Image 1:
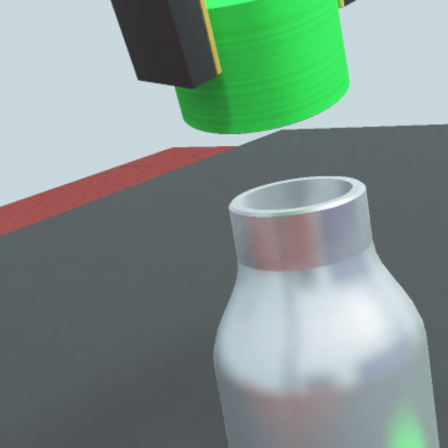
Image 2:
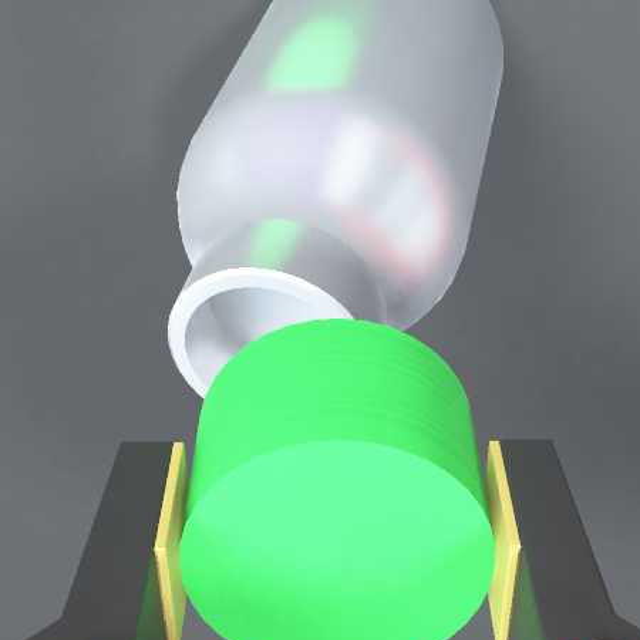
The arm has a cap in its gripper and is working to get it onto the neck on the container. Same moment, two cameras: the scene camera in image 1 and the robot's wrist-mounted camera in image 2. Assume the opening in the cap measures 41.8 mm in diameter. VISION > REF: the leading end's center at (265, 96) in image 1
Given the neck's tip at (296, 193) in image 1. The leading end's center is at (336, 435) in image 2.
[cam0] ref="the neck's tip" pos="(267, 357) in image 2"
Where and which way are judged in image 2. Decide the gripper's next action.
Swing the cap's back end 9 degrees to the left and 11 degrees away from the viewer, pivoting on its leading end. Shift the cap 16 mm to the left and 20 mm away from the viewer. Then push it straight on.
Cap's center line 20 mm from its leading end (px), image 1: (249, 22)
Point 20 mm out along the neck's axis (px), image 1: (286, 128)
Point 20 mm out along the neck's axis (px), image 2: (240, 427)
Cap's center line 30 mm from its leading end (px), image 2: (337, 561)
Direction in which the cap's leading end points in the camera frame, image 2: [-0.01, -0.59, 0.81]
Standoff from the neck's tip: 33 mm
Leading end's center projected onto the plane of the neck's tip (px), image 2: (372, 311)
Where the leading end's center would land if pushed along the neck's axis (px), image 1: (283, 217)
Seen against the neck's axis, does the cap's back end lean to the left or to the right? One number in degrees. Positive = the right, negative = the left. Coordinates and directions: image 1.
-3
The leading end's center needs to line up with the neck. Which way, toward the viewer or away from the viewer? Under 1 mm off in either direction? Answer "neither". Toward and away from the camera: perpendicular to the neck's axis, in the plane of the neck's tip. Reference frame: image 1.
Away
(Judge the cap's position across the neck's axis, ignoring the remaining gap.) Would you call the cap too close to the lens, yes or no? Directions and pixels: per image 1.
Yes
